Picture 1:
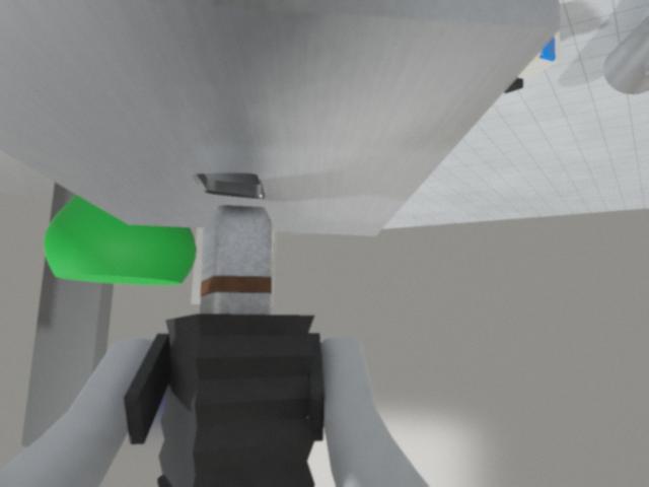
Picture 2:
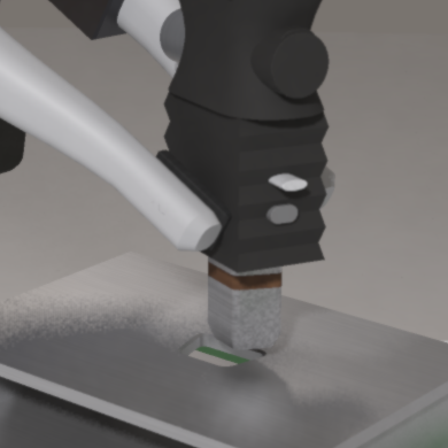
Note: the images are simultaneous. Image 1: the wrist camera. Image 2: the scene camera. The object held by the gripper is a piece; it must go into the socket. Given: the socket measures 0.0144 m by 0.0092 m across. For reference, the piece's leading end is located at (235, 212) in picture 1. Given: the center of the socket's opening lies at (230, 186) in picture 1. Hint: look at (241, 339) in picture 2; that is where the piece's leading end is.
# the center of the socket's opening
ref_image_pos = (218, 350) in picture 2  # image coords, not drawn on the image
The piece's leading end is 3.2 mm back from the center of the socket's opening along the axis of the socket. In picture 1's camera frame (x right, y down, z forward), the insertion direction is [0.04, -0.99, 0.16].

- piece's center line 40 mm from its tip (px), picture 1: (228, 471)
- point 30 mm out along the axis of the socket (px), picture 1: (216, 384)
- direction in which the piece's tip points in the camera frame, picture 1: [-0.01, -0.98, 0.18]
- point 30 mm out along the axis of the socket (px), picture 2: (218, 186)
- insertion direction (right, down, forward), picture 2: [-0.01, 0.92, 0.38]
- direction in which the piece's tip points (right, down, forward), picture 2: [-0.02, 0.94, 0.33]
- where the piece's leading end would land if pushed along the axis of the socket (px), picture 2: (241, 356)
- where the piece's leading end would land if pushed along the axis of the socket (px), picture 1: (236, 193)
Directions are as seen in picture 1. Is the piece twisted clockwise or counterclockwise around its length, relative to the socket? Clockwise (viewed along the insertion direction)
clockwise
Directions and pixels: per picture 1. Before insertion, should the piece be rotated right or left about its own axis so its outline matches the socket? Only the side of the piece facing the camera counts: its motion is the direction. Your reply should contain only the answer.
left
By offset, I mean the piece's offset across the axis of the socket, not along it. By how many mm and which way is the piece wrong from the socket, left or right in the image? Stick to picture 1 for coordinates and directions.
1 mm right
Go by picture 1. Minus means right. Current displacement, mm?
-1 mm
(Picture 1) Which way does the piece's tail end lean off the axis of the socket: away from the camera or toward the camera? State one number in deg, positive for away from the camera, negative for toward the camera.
-2
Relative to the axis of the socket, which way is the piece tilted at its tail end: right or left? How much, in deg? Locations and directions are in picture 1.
right, 2 deg
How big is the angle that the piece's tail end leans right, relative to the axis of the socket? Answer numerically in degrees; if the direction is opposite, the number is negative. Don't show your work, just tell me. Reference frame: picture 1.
2
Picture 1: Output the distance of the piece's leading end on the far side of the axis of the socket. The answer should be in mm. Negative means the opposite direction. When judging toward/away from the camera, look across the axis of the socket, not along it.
5
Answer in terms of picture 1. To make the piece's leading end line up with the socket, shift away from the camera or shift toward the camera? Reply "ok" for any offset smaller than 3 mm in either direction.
toward
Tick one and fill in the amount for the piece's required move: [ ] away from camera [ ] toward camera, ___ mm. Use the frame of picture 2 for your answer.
Away from camera, 3 mm
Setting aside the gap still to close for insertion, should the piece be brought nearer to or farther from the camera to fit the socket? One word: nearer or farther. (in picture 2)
farther
